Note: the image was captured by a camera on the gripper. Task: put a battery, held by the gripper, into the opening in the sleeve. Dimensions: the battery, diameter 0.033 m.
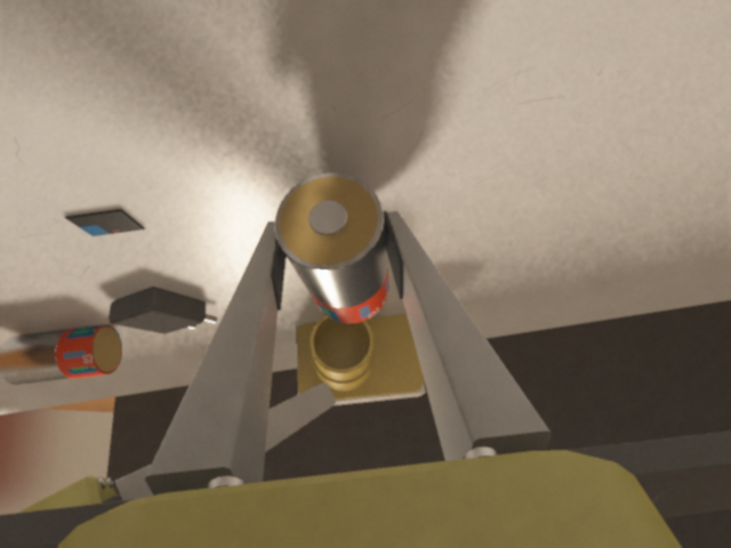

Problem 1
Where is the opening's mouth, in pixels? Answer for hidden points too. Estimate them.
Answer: (341, 341)
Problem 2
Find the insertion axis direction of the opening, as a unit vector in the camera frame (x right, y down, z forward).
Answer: [-0.03, 0.37, 0.93]
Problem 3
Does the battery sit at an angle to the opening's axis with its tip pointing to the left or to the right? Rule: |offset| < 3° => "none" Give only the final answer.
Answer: Right
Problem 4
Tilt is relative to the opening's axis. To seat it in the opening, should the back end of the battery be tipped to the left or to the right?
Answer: right
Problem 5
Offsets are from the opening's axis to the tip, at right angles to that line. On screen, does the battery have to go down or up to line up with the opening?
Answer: Down
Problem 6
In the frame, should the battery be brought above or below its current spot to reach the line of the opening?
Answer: Below
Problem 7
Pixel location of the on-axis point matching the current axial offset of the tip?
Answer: (337, 297)
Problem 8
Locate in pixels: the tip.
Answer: (351, 286)
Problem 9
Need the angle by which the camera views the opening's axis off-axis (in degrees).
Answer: 13.1
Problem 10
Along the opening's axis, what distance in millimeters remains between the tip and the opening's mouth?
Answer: Unclear when looking along the axis: about 73 to 100 mm. A look from the side would help.
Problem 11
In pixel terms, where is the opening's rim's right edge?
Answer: (370, 341)
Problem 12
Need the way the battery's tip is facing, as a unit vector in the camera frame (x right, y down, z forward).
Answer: [0.08, 0.36, 0.93]
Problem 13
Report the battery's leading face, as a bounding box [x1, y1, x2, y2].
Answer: [313, 251, 389, 323]
